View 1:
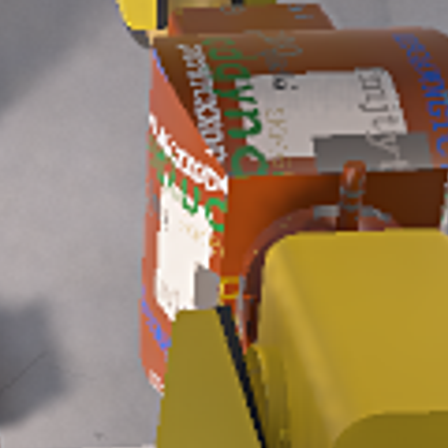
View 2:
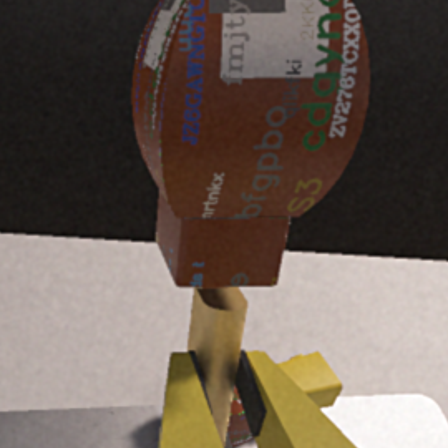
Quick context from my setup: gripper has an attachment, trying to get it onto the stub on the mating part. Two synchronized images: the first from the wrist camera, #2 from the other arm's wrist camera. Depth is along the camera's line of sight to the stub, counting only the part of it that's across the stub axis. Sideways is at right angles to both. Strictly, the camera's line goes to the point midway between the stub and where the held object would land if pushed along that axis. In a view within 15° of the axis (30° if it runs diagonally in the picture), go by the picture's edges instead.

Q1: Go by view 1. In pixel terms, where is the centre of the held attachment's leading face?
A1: (237, 106)
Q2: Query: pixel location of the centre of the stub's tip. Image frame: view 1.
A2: (213, 77)
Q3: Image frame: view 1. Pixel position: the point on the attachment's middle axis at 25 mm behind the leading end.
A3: (279, 196)
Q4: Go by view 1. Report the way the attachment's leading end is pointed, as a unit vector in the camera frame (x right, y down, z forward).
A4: [-0.02, -0.55, 0.83]
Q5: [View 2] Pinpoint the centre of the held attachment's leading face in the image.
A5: (211, 261)
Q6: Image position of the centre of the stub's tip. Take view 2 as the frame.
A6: (220, 293)
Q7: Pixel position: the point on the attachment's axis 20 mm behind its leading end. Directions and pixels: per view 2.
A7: (224, 155)
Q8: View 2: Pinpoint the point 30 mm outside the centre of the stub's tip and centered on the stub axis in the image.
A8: (242, 133)
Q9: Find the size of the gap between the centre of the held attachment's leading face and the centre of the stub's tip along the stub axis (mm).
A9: 6.1
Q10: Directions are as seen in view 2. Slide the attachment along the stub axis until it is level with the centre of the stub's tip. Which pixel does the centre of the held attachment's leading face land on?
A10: (207, 290)
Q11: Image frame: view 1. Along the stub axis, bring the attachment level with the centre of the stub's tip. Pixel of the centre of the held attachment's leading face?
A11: (229, 87)
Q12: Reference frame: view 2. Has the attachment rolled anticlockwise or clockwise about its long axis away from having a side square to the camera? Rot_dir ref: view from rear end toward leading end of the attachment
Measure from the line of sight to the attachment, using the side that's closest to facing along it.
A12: anticlockwise
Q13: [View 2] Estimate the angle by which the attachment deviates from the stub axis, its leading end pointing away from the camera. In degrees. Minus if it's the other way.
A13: 0
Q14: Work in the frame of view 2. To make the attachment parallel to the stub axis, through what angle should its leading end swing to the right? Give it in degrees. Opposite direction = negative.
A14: 0
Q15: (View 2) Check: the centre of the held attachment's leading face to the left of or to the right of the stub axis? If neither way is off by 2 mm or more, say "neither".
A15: left
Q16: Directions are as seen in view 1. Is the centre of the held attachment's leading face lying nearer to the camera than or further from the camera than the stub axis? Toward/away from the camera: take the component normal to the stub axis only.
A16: further
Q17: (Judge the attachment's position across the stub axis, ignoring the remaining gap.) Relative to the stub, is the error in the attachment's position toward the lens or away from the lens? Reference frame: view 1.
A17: Away from the lens
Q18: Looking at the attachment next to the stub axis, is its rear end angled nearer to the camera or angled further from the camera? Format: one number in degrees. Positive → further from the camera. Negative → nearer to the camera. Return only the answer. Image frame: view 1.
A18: 0
